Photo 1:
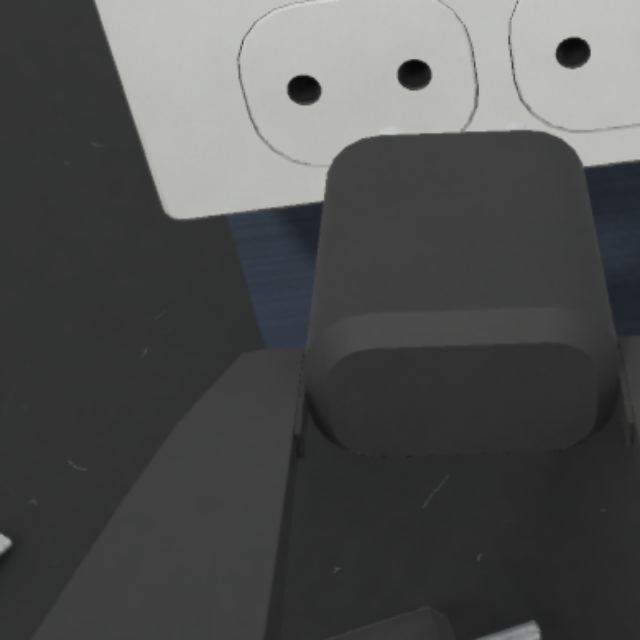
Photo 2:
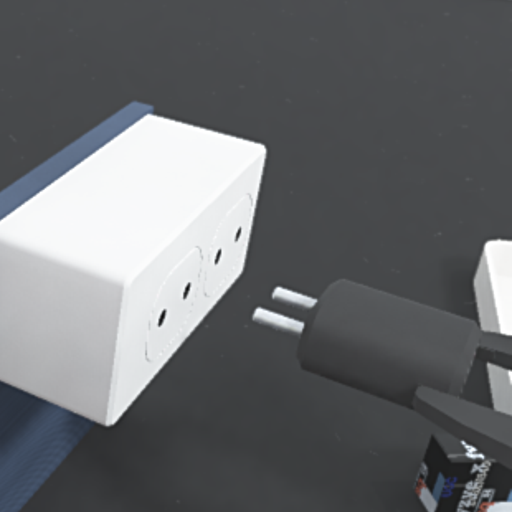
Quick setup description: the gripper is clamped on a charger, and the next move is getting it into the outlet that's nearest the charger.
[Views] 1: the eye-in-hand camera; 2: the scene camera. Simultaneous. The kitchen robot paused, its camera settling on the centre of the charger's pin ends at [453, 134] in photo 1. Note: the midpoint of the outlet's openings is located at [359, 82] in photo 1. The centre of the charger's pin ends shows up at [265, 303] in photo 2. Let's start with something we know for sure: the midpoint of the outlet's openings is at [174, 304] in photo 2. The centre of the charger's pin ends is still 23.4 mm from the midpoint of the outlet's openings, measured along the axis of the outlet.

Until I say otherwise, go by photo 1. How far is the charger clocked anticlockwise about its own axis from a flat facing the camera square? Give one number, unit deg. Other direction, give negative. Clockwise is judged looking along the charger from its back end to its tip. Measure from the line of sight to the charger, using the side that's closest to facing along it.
0.0
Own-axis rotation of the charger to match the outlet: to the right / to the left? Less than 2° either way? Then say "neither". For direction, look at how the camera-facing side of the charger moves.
Left
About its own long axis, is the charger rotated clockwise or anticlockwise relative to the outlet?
Clockwise
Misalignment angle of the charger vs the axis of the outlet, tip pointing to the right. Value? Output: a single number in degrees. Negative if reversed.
0.0
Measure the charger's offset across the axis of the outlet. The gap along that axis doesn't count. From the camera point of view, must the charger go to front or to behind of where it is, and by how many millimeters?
To behind, 4.2 mm
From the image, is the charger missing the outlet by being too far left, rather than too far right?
No
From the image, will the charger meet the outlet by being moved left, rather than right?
Yes
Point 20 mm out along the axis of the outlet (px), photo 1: [353, 143]
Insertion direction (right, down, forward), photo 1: [-0.01, -0.57, 0.82]
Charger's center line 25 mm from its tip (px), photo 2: [345, 330]
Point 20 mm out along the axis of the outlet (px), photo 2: [235, 326]
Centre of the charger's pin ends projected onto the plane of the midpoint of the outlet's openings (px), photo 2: [195, 279]
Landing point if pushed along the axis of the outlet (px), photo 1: [450, 63]
